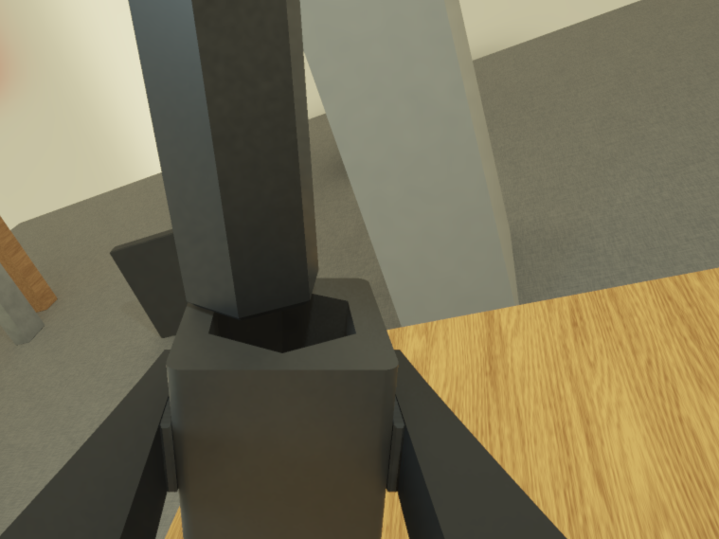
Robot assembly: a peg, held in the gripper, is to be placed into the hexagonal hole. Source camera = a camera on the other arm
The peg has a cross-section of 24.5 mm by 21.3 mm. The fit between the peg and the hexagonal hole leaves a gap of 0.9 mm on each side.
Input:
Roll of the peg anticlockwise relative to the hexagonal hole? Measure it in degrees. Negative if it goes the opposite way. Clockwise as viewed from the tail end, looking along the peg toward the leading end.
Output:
-10
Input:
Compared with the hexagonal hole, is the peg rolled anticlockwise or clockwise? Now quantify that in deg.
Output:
10° clockwise
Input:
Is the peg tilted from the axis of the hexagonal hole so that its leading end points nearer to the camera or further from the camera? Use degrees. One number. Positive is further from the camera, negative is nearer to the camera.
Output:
4
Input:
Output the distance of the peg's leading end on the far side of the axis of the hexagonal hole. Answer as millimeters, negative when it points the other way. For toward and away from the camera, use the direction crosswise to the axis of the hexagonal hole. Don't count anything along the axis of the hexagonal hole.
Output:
8
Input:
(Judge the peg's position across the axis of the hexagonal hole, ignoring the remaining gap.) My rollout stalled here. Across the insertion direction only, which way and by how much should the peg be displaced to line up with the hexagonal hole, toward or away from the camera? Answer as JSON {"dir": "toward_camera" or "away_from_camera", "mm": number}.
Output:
{"dir": "toward_camera", "mm": 8}
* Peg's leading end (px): (255, 291)
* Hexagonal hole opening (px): (282, 316)
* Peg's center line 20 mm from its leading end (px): (240, 178)
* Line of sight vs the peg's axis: 65°
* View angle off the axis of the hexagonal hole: 66°
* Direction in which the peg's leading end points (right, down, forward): [0.09, 0.86, 0.50]
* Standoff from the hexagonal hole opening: 1 mm
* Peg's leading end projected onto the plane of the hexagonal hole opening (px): (255, 298)
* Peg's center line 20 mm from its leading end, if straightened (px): (252, 175)
